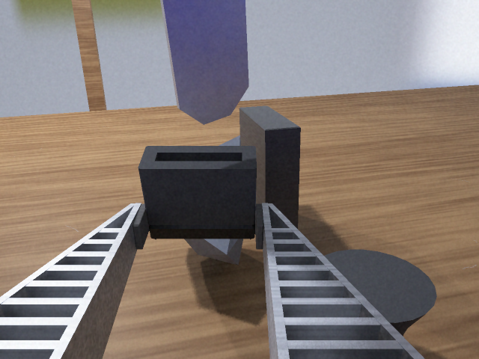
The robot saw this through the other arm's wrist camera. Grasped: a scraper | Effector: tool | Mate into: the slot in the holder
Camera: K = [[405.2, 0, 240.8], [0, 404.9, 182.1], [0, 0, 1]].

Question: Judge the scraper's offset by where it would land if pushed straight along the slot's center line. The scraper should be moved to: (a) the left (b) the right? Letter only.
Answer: a
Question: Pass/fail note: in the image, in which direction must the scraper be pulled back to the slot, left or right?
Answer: Left
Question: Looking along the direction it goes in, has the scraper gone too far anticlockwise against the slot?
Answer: Yes
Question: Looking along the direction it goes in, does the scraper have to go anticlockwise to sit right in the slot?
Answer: No
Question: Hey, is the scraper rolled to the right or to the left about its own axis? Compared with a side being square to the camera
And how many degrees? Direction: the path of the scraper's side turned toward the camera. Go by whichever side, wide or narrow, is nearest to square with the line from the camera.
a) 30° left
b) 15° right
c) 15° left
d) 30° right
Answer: d
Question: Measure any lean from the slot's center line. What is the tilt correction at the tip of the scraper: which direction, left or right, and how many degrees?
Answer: Left, 3°
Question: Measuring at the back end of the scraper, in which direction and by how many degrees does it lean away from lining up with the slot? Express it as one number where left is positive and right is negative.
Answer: +3°
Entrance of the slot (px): (199, 156)
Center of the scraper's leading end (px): (216, 119)
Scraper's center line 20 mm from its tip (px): (210, 58)
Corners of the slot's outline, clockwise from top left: (157, 152), (242, 152), (242, 161), (154, 161)
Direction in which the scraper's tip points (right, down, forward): [0.05, 0.80, 0.59]
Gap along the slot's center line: 13 mm
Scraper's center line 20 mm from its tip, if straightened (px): (214, 58)
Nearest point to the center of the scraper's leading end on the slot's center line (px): (196, 122)
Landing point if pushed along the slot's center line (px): (218, 153)
